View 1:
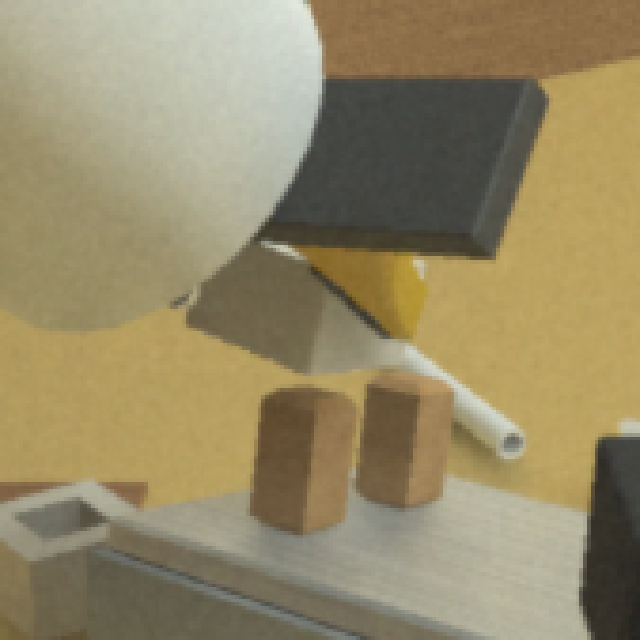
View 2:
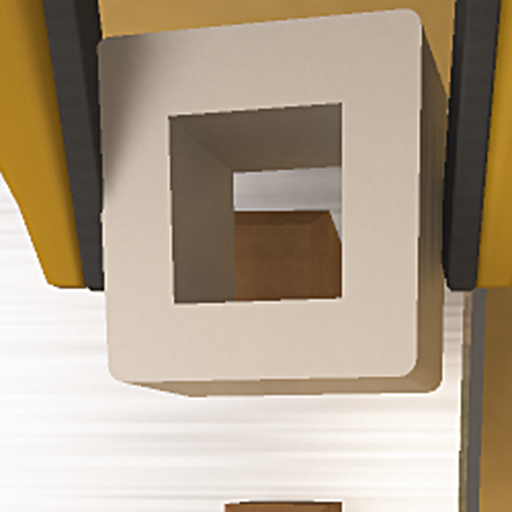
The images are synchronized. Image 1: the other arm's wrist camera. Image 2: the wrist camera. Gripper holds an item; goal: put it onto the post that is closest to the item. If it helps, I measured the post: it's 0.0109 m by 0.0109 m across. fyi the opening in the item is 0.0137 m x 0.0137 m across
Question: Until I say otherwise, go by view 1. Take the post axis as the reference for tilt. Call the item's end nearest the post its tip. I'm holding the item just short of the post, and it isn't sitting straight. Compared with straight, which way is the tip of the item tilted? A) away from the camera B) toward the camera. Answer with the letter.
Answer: A

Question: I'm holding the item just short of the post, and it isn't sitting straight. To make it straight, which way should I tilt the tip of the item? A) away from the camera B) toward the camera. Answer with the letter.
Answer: B

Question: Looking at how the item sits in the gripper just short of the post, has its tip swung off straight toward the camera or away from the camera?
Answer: Its tip has swung 5° away from the camera.

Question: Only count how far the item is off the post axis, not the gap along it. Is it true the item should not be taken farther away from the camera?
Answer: Yes

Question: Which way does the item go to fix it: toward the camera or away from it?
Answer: Toward the camera, 2.3 mm.

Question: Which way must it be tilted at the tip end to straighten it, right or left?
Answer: right

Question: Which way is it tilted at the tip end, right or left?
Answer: left

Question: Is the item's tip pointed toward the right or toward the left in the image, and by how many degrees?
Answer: Toward the left, 6°

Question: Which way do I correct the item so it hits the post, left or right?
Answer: right
